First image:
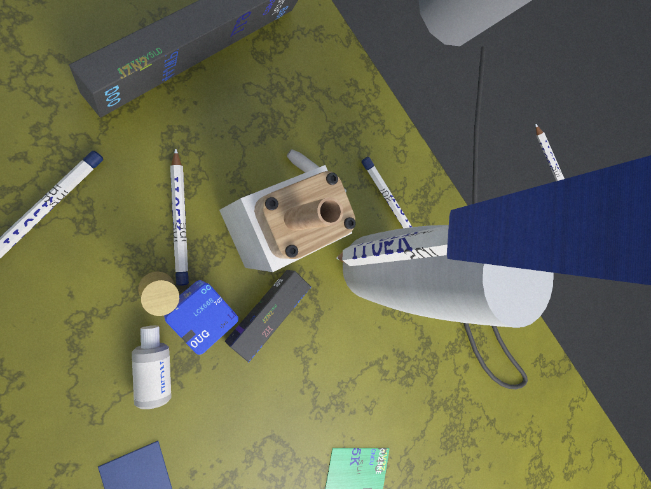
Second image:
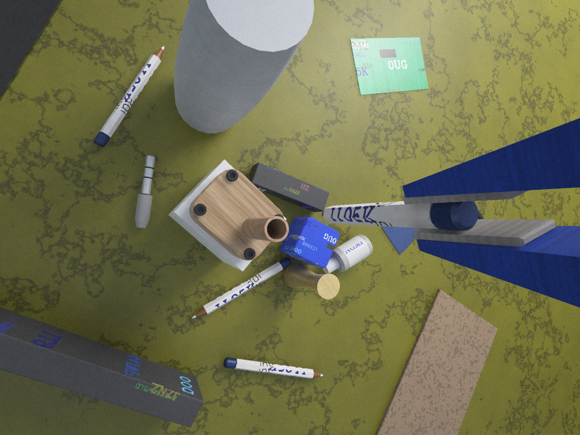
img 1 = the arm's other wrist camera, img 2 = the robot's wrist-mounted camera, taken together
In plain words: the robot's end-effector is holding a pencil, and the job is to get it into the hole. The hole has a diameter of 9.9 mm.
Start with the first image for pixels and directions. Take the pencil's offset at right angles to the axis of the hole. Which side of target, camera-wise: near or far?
Near.
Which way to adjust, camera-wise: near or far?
Far.
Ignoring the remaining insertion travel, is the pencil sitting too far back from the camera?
No.
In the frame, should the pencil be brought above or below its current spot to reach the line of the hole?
Above
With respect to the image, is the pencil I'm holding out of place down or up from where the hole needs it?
down
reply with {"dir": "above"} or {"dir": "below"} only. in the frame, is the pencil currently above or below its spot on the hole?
{"dir": "below"}
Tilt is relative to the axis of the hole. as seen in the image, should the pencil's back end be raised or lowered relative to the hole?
it should be lowered.
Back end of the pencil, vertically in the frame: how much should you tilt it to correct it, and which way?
5°, down
